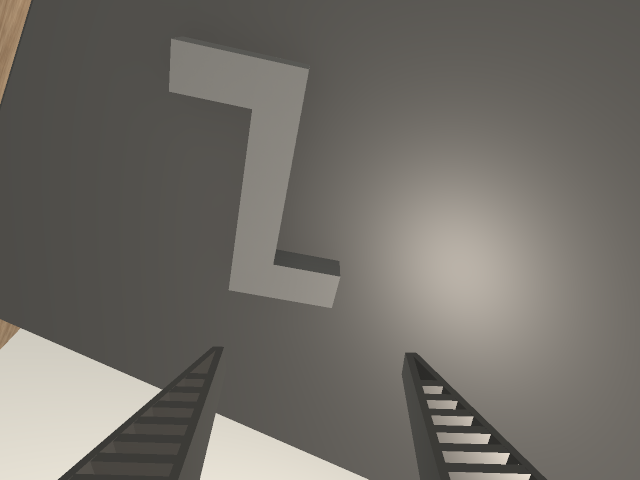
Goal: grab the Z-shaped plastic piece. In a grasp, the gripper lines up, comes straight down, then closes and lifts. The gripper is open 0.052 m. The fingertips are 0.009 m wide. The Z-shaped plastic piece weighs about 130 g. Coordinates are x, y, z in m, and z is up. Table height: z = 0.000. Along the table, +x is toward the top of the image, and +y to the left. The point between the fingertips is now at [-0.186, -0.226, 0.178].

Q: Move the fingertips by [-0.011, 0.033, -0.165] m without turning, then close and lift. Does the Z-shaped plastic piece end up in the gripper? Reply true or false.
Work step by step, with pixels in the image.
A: Open fingertips: [227, 186] and [309, 189]
Their height above the table: 0.013 m
Way in: clear.
The fingers overlap it by 0.008 m from their tips.
Width at the pads: 0.028 m
Once gripped, the pads press on it about 10° from head-on.
Weight: about 130 g
Center of mass: [265, 187], 0.001 m horizontally from the middle of where it's gripped
The pads can hold that.
Answer: true

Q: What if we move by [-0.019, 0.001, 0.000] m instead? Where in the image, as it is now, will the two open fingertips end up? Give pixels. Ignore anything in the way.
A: [228, 404] and [394, 408]

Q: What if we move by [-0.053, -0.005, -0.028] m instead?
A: [265, 406] and [393, 410]
